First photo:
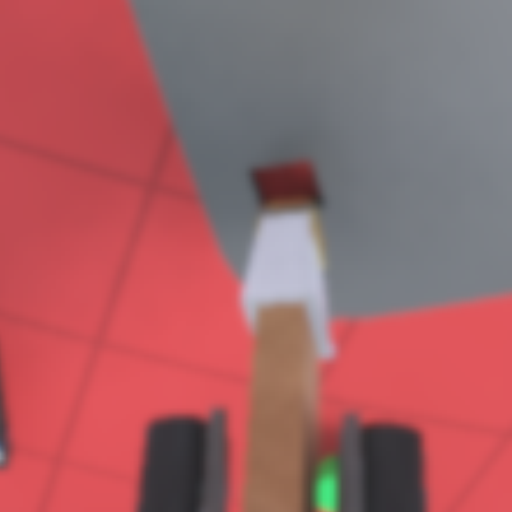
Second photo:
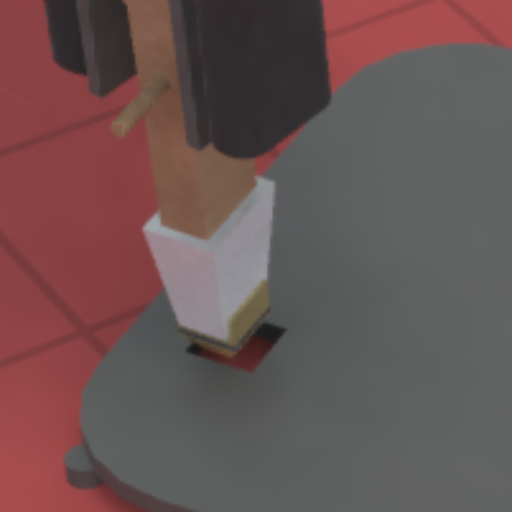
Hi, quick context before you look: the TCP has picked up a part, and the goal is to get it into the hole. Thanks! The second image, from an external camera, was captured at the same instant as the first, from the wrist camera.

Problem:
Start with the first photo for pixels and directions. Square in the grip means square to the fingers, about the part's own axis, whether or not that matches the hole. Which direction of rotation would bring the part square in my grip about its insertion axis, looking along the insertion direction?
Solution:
Clockwise

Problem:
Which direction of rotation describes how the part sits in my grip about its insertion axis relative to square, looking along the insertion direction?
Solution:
Counterclockwise

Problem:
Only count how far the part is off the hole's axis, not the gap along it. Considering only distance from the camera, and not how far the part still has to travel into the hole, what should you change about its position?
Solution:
Move it closer to the camera

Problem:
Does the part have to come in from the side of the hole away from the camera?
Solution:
Yes

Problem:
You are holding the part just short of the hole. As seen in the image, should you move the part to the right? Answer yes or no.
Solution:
No

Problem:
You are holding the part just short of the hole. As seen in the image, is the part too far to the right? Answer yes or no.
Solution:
Yes

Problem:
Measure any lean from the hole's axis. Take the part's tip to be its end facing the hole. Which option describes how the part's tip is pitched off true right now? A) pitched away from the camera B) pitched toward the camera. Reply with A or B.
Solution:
B
